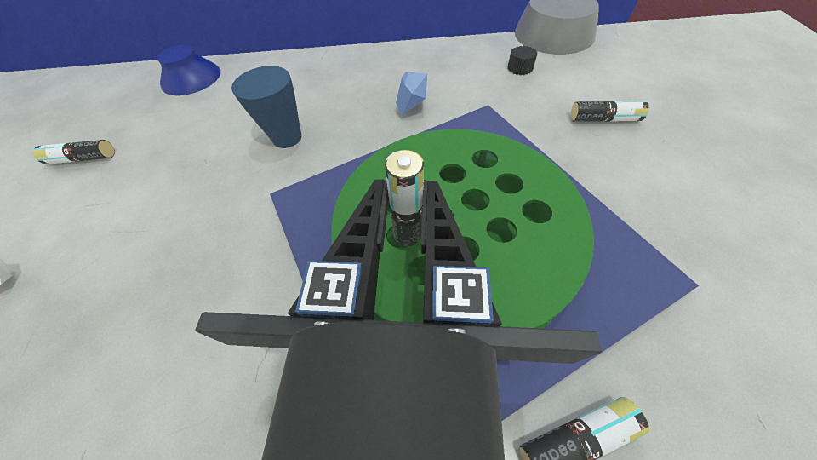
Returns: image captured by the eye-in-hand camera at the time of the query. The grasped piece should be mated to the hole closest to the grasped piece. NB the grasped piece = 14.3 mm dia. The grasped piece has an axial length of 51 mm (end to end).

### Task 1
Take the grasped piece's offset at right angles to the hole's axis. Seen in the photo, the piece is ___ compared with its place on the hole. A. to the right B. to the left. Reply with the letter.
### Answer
A

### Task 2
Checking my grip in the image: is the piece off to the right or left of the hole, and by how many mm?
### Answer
Right, 3.5 mm

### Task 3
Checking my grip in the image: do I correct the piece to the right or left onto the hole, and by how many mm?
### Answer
Left, 3.5 mm

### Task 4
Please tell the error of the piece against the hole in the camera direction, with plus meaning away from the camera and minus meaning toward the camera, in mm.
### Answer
-4.1 mm

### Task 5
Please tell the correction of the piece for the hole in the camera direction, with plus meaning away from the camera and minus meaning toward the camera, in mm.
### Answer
+4.1 mm

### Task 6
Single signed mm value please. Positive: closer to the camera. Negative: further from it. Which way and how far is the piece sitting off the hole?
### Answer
4.1

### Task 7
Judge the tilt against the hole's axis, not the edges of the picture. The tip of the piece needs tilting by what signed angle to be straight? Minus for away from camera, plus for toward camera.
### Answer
+2.2°

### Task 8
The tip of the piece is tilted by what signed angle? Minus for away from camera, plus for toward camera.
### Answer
-2.2°

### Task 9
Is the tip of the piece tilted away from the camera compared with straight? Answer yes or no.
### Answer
yes
